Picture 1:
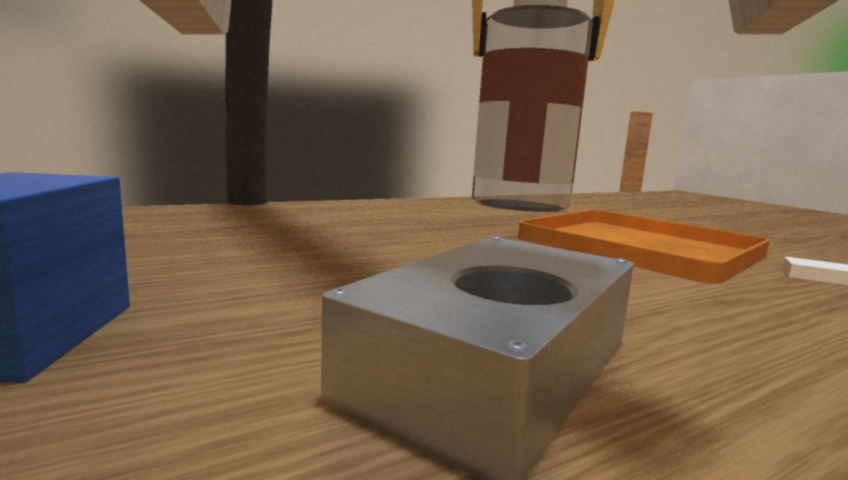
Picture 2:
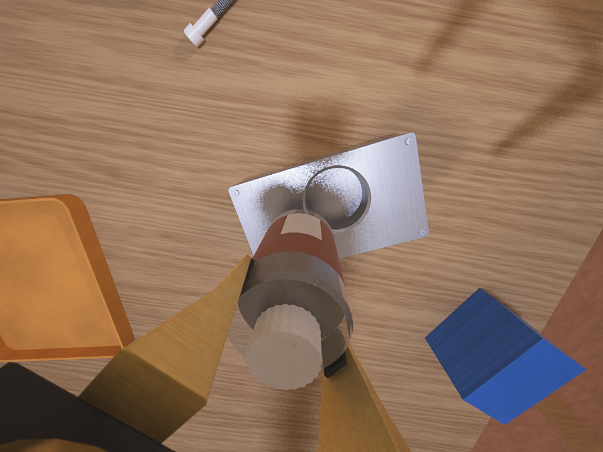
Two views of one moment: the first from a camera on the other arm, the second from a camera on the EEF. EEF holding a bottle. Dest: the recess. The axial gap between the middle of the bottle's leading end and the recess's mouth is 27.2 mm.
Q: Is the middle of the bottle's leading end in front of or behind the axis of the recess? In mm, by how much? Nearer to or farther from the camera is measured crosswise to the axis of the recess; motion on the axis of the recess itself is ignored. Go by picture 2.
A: 16.9 mm behind

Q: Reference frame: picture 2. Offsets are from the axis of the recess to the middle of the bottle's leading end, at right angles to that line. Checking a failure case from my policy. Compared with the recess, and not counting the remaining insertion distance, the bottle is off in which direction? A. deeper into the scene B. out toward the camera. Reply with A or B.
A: A

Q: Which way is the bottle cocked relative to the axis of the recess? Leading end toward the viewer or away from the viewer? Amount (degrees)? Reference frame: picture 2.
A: 1 degree toward

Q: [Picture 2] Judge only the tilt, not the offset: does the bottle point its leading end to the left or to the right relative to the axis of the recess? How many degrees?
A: 1 degree right

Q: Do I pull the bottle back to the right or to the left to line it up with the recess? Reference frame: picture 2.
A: right

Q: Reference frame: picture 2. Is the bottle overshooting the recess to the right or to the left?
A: left

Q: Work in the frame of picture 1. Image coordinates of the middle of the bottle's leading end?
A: (519, 205)

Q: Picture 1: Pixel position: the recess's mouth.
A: (513, 283)

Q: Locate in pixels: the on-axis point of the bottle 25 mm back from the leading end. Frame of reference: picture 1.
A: (525, 150)

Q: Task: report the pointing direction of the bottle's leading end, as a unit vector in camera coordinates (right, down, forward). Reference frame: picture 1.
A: [-0.06, 0.98, 0.20]

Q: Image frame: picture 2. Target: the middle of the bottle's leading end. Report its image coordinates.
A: (300, 240)

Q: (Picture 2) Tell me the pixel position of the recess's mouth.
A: (336, 200)

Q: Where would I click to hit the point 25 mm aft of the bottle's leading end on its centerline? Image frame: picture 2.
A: (297, 257)

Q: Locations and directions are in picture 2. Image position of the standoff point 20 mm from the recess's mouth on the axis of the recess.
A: (340, 206)

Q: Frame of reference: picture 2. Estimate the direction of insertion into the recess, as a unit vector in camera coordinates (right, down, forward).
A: [0.03, -0.31, 0.95]

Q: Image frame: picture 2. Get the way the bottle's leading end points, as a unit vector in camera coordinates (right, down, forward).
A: [0.05, -0.32, 0.95]

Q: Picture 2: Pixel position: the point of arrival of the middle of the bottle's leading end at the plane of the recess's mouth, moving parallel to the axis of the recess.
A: (301, 227)

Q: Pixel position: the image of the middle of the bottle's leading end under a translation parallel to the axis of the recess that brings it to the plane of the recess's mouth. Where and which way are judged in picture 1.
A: (514, 261)
